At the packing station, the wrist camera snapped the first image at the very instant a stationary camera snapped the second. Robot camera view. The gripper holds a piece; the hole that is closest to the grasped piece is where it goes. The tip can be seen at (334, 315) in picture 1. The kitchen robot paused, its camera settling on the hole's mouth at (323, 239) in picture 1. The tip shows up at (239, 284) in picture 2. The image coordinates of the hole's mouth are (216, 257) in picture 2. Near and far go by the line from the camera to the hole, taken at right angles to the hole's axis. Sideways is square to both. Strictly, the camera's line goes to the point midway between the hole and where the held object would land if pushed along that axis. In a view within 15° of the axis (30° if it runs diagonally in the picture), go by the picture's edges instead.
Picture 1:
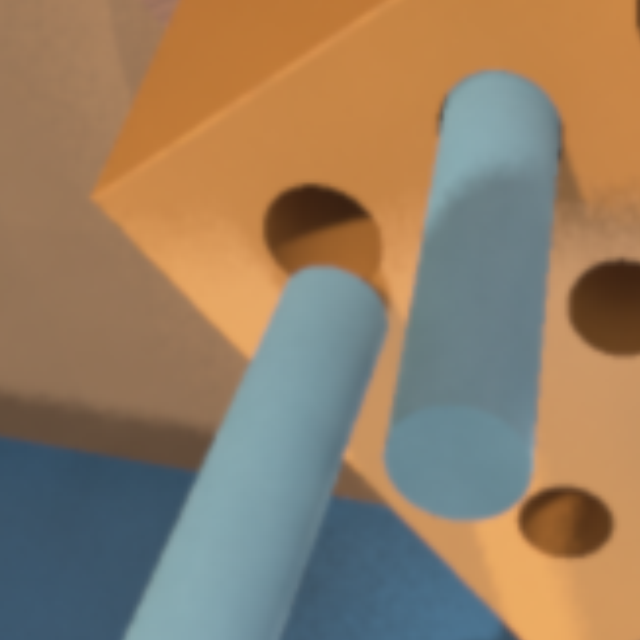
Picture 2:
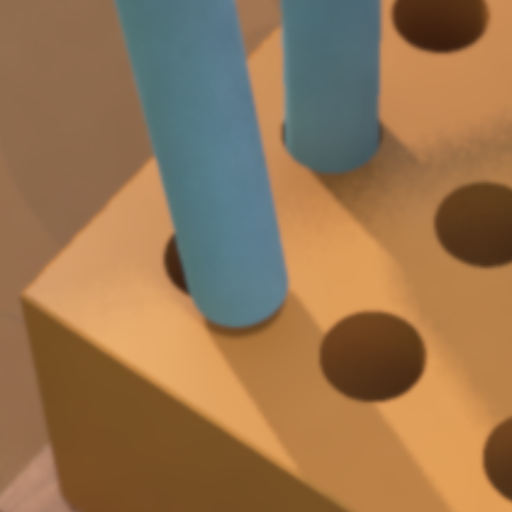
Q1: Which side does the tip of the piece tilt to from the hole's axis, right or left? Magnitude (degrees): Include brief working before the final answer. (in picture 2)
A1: Tip at (239, 284)
30 mm back along its center line: (188, 60)
If it were straight, that would be at (224, 59)
The difference has a component of 35.9 px left
At about 13.74 px/mm, that's 35.9 / 13.74 = 2.6 mm
Its tail end leans asin(2.6 / 30) = 5° that way, so its tip points right
=> Right, 5 deg
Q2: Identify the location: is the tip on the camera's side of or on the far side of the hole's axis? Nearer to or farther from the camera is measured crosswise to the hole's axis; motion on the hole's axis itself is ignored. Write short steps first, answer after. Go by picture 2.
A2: Picture 2: tip at (239, 284), hole at (216, 257)
Picture 1: tip at (334, 315), hole at (323, 239)
Let g be the gap along the axis, d the offset away from picture 2's camera, and s the offset to the right in picture 2
s ≈ 1.8 mm
In picture 2 it looks -2.4 mm out along the axis: 0.56 g + 0.83 d - 0.01 s = -2.4
In picture 1 it looks 5.1 mm out along the axis: 0.55 g - 0.83 d - 0.07 s = 5.1
Solving: g = 2.6 mm, d = -4.6 mm
=> Camera's side
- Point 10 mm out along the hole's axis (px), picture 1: (303, 317)
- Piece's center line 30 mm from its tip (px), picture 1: (230, 573)
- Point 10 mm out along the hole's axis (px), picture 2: (210, 189)
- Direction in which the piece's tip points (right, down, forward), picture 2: [0.07, 0.52, 0.85]
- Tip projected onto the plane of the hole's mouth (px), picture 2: (240, 300)
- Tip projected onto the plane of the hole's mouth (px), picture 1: (339, 296)
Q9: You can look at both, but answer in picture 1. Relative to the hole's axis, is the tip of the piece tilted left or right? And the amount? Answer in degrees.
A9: Right, 5 deg
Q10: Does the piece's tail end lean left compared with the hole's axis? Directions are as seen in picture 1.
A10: Yes
